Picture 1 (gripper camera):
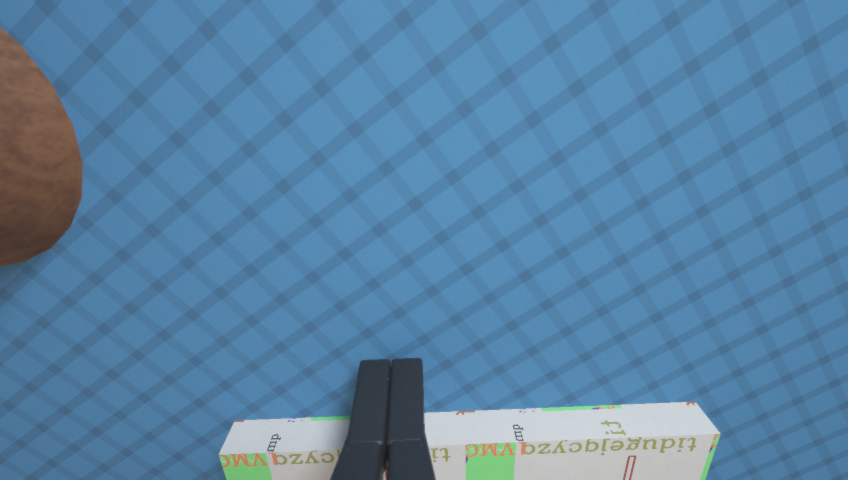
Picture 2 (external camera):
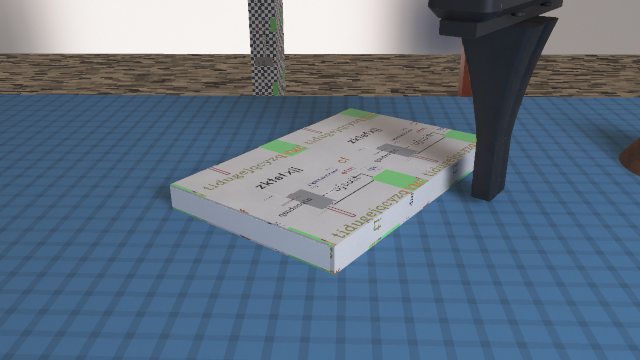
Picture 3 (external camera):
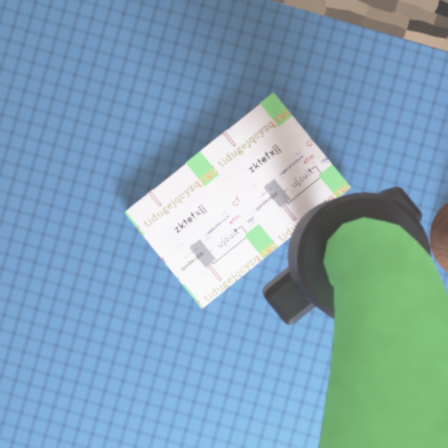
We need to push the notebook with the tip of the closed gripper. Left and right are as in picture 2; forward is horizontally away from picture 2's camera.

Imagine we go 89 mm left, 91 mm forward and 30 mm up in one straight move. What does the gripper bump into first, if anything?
The notebook
